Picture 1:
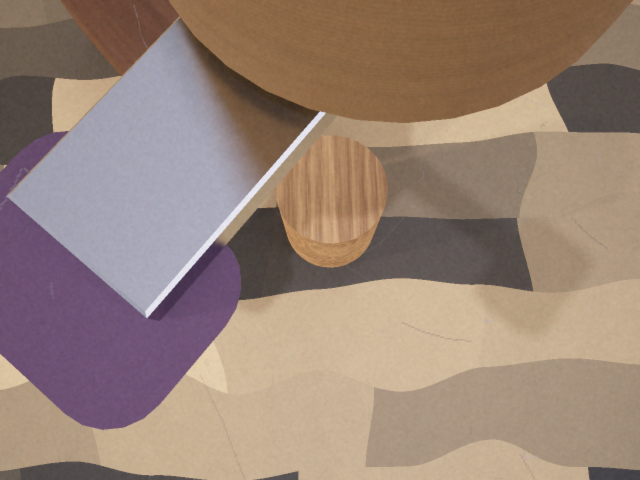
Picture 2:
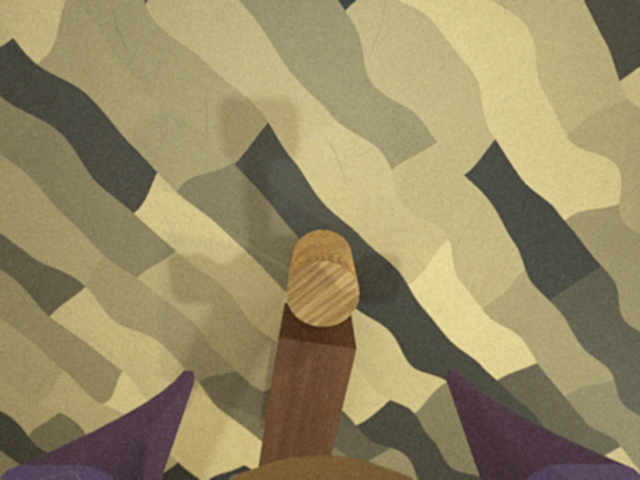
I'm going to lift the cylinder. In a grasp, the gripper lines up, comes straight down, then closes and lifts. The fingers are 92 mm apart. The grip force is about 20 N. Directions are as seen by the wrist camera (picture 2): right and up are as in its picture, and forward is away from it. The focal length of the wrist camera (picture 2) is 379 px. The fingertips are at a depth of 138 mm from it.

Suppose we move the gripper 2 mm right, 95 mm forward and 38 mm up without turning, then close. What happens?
It's held firmly, and lifts cleanly.

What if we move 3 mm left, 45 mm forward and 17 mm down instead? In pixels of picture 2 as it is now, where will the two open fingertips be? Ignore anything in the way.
(219, 378) and (409, 378)

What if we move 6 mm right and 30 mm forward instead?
(231, 351) and (438, 350)

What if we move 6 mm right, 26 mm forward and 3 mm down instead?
(227, 361) and (440, 360)

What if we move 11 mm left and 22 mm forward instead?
(185, 357) and (402, 356)
